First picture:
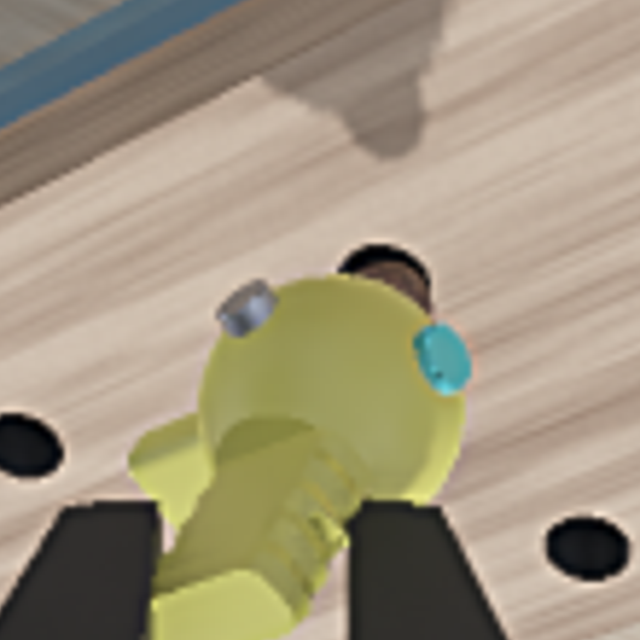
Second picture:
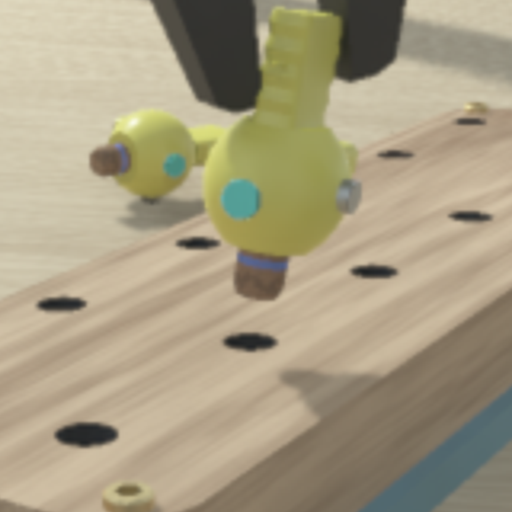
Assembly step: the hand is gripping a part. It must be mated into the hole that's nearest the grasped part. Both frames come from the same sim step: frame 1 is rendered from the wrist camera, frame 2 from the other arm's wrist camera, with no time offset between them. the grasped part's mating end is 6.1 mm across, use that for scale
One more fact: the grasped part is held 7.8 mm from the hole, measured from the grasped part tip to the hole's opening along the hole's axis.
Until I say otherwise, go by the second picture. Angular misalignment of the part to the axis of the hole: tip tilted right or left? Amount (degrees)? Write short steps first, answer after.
Tip at (256,295)
30 mm back along its center line: (303,40)
If it were straight, that would be at (259,39)
The difference has a component of 44.0 px right
At about 8.97 px/mm, that's 44.0 / 8.97 = 4.9 mm
Its tail end leans asin(4.9 / 30) = 9° that way, so its tip points left
Answer: left, 9°
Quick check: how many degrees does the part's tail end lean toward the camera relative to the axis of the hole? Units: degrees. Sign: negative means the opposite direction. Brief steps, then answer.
If it were straight, the part would be seen about 72° from end-on
It's seen about 77° from end-on
Its tail end leans 77 - 72 = 5° away from the camera, so its tip points toward the camera
Answer: -5
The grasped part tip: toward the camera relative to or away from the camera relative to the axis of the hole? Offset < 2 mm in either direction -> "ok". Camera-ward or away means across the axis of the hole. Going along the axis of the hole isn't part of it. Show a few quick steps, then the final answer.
The second picture: tip at (256,295), hole at (250,341)
The first picture: tip at (396,290), hole at (384,282)
Let g be the gap along the axis, d the offset away from the second picture's camera, and s the offset to the right in the second picture
s ≈ 0.6 mm
In the second picture it looks 5.5 mm out along the axis: 0.94 g + 0.33 d = 5.5
In the first picture it looks 0.4 mm out along the axis: 0.61 g + 0.76 d - 0.22 s = 0.4
Solving: g = 7.8 mm, d = -5.6 mm
Answer: toward
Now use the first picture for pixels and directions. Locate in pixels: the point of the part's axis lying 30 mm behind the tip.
(234,582)
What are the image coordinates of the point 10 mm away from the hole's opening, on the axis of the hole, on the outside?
(363,367)
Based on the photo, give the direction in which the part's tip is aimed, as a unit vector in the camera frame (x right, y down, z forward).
[0.33, -0.51, 0.80]
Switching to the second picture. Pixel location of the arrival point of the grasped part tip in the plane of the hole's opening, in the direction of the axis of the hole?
(255,357)
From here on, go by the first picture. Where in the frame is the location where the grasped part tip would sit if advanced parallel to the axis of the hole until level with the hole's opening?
(411,226)
